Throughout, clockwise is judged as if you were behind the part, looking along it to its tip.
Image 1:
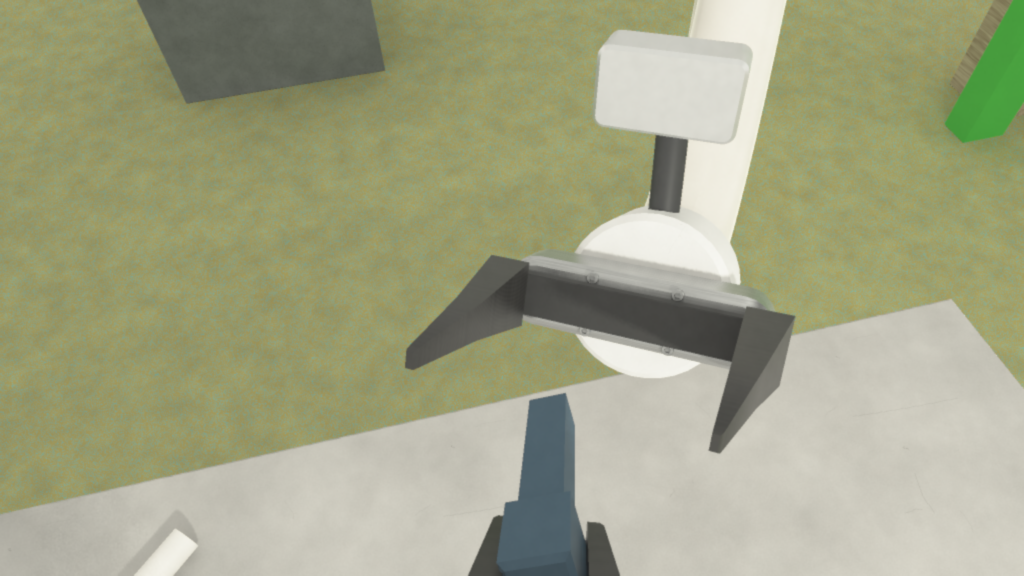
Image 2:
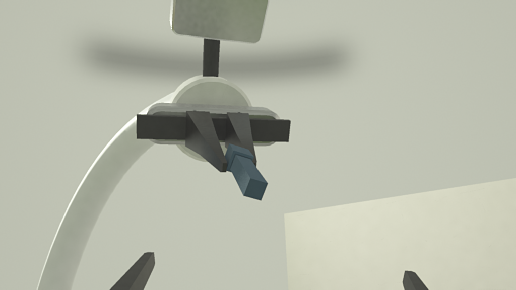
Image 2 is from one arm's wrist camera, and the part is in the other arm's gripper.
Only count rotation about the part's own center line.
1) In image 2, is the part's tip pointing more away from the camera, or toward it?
Toward
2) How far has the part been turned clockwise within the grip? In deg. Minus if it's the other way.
-16.8
